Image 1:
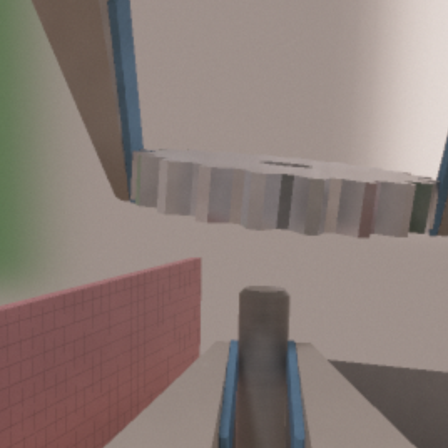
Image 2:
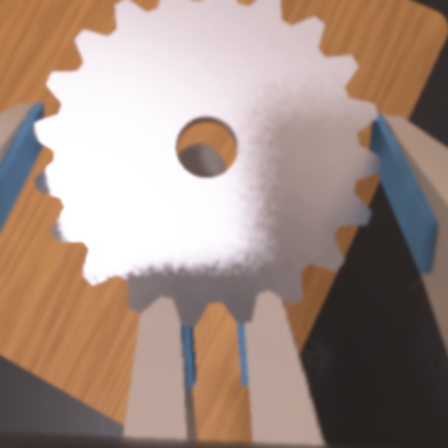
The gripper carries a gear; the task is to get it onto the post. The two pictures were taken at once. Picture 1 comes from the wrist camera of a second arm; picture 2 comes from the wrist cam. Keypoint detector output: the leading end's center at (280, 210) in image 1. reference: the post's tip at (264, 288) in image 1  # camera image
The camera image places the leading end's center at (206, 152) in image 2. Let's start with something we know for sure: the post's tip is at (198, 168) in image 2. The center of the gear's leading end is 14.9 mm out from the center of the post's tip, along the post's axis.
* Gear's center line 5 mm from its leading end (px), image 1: (283, 183)
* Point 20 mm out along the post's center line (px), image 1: (268, 182)
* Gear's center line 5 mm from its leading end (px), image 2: (206, 149)
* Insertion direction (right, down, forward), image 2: [0.10, 0.23, 0.97]
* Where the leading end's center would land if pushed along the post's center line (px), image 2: (211, 165)
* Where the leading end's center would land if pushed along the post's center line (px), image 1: (278, 288)
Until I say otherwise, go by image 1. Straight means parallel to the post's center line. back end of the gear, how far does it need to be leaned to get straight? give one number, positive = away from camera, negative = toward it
+4°
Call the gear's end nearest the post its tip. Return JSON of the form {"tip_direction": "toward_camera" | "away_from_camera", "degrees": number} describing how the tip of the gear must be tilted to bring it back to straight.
{"tip_direction": "toward_camera", "degrees": 4}
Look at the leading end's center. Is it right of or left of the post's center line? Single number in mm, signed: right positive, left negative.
3
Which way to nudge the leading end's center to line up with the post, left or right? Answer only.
Left
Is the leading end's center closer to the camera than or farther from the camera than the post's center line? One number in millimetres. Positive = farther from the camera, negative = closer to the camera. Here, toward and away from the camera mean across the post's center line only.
0
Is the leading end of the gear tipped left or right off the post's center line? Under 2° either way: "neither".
Left
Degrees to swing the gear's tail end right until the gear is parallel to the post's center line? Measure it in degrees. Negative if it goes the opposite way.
-4
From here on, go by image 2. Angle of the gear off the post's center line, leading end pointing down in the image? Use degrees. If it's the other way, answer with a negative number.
-4
